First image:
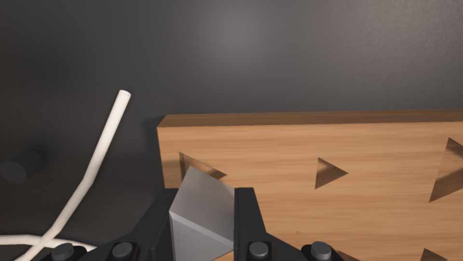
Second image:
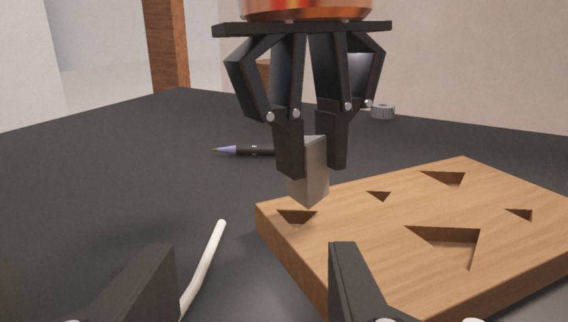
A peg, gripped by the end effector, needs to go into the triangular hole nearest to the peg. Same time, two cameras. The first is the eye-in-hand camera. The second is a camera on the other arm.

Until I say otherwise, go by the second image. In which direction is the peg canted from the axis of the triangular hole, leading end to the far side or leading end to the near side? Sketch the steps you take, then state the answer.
If it were straight, the peg would be seen about 61° from end-on
It's seen about 66° from end-on
Its back end leans 66 - 61 = 5° to the far side, so its leading end points to the near side
Final answer: Near side
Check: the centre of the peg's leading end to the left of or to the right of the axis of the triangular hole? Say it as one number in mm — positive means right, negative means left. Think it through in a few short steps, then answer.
Leading end at [308, 200], triangular hole at [296, 216]
Gap along the axis ≈ 10.6 mm
Pushed straight in, it lands at [307, 215]
Its miss has a component of 10.9 px right
Scale that way ≈ 1.58 px/mm
Offset = 10.9 / 1.58 = 6.9 mm
Final answer: 6.9
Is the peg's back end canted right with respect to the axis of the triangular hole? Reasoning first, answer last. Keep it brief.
Leading end at [308, 200]
30 mm back along its center line: [306, 154]
If it were straight, that would be at [310, 156]
The difference has a component of 3.4 px left
At about 1.68 px/mm, that's 3.4 / 1.68 = 2.0 mm
Its back end leans asin(2.0 / 30) = 4° that way, so its leading end points right
Final answer: No
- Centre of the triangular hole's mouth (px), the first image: [196, 175]
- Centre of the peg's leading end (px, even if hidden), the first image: [208, 190]
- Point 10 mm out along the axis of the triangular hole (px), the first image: [193, 186]
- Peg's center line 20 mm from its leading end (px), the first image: [202, 213]
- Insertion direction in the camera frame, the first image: [0.01, -0.36, 0.93]
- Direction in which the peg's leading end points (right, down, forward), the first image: [0.02, -0.25, 0.97]
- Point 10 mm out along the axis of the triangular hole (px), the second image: [297, 202]
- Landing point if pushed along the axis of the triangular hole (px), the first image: [210, 178]
